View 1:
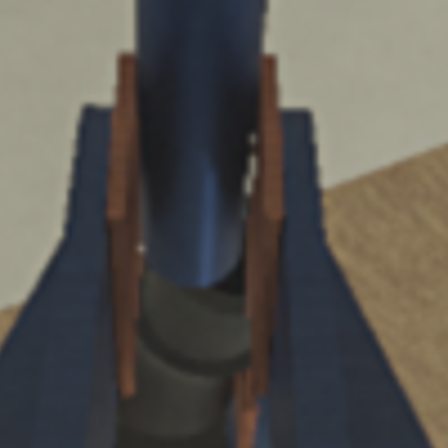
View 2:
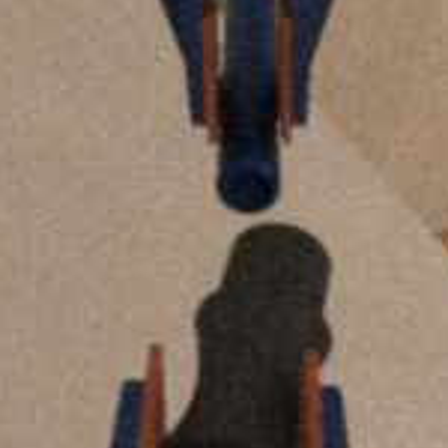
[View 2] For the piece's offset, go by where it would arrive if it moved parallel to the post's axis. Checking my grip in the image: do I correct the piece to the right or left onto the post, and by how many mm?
Left, 4.8 mm
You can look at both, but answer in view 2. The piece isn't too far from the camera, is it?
Yes, it is.
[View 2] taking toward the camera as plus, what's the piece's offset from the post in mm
-5.0 mm
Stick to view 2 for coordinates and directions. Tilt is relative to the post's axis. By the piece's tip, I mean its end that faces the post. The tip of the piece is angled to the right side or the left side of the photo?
It is angled to the right side.
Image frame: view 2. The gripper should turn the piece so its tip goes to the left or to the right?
So the tip goes to the left.
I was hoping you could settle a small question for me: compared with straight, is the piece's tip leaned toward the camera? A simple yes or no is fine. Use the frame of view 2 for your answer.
Yes
